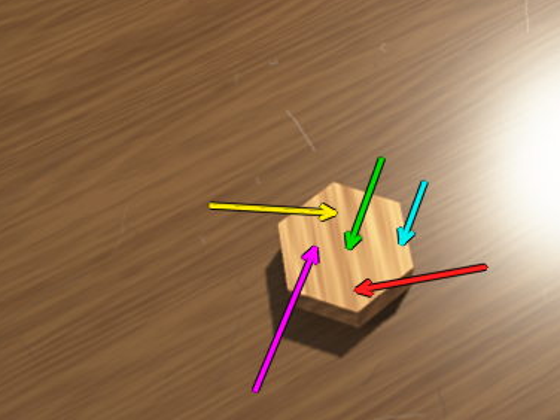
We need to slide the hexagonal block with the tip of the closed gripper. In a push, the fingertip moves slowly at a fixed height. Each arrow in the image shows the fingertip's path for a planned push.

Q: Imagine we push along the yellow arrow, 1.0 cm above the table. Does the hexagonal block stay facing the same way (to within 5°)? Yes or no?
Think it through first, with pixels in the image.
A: The push goes from (211, 205) to (333, 213).
In the image, it goes mostly right.
The center of mass is at (346, 254).
The push's line passes above the center of mass.
Pushing right, above the center of mass, turns it clockwise.
Answer: No
